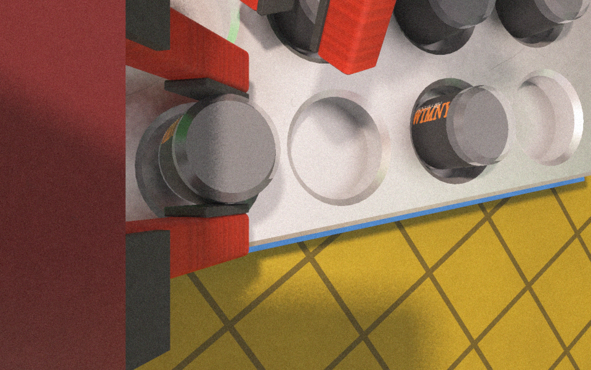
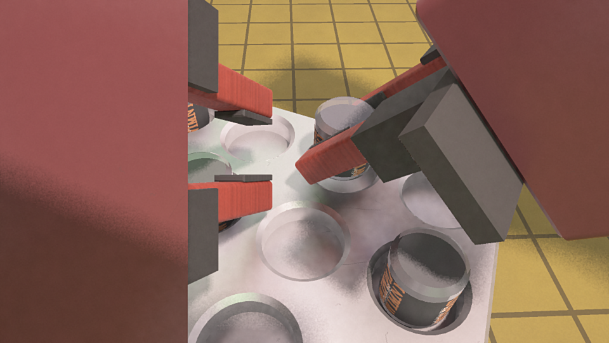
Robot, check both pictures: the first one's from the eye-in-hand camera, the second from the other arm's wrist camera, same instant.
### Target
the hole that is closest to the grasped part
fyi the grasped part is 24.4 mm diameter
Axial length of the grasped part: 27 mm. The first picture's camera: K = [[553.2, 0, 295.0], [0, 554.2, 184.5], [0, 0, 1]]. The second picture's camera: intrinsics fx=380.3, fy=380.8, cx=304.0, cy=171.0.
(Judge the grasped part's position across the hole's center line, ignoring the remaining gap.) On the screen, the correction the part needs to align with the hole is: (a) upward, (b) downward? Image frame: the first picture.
(b) downward
